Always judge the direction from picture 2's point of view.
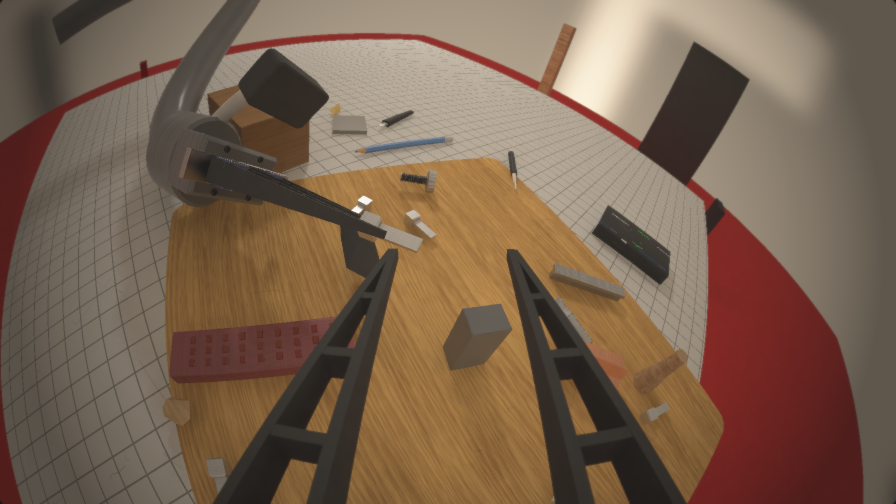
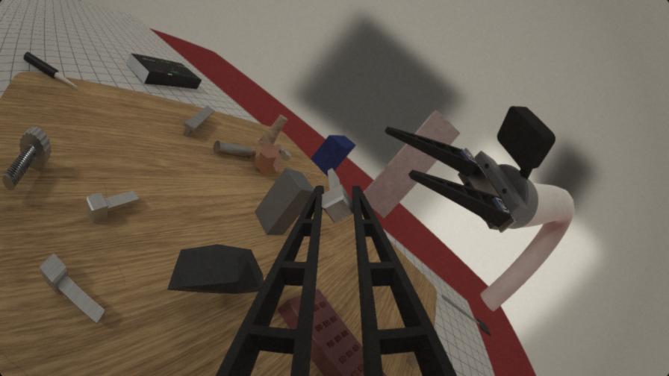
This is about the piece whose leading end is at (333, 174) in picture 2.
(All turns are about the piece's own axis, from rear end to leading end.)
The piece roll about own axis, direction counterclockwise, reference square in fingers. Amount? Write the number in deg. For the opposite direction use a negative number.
30
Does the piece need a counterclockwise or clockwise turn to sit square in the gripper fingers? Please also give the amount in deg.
clockwise, 30 deg
